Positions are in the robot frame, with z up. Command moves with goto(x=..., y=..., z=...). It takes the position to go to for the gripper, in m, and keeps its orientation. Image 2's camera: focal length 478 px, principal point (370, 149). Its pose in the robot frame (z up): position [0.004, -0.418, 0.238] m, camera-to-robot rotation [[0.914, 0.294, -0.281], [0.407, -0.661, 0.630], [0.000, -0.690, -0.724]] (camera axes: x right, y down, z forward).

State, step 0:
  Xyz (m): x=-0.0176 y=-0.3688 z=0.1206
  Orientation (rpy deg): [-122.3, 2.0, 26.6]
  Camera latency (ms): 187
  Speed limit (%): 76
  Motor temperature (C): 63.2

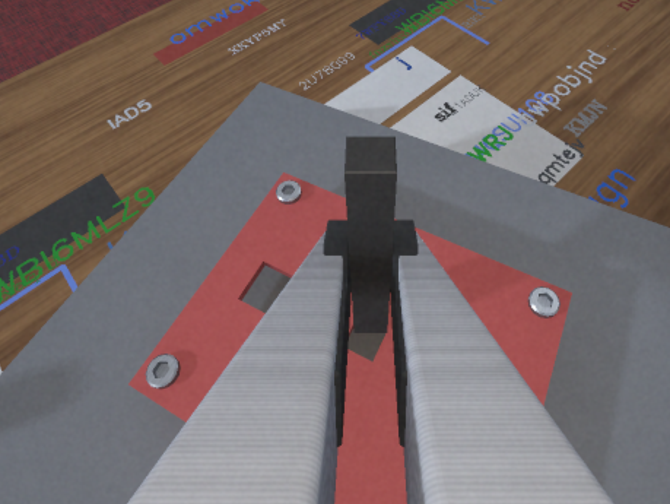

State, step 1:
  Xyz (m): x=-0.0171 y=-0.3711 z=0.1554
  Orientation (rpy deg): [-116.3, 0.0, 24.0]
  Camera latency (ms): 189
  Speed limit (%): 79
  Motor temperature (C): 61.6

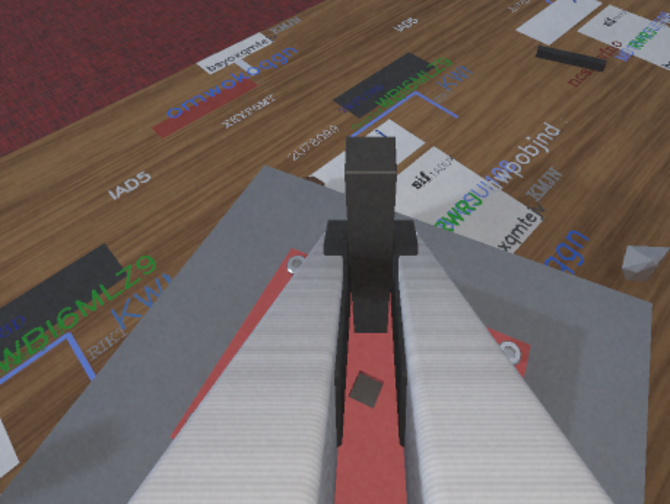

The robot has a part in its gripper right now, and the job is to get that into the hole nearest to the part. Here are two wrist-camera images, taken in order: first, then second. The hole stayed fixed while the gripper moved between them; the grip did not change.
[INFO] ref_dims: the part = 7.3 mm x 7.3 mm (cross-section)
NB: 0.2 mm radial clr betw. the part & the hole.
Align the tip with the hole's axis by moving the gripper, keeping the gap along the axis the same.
goto(x=-0.0168, y=-0.3749, z=0.1554)
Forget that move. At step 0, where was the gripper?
x=-0.0176 y=-0.3688 z=0.1206
